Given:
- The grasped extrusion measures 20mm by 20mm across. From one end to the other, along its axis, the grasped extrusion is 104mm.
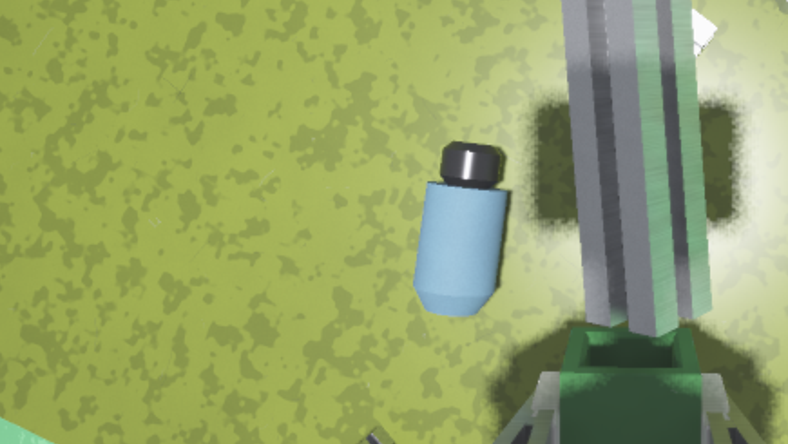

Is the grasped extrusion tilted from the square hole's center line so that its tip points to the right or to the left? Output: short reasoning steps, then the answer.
Tip at [649, 315]
50 mm back along its center line: [633, 91]
If it were straight, that would be at [651, 90]
The difference has a component of 18.6 px to the left
At about 4.58 px/mm, that's 18.6 / 4.58 = 4.1 mm
Its back end leans asin(4.1 / 50) = 5° that way, so its tip points to the right
So: right

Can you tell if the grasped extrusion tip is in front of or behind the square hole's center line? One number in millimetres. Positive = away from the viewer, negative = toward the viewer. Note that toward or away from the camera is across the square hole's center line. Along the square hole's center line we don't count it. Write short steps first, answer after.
Tip at [649, 315], square hole at [630, 348]
Gap along the axis ≈ 10.3 mm
Pushed straight in, it lands at [649, 361]
Its miss has a component of 12.5 px toward the viewer
Scale that way ≈ 1.62 px/mm
Offset = 12.5 / 1.62 = 7.7 mm
So: -7.7

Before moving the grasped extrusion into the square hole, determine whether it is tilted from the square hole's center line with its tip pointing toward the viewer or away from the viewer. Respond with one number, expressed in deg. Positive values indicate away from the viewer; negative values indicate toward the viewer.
0
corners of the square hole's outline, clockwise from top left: [589, 332], [672, 333], [677, 366], [583, 364]
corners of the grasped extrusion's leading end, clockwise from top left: [586, 321], [643, 297], [712, 309], [656, 337]
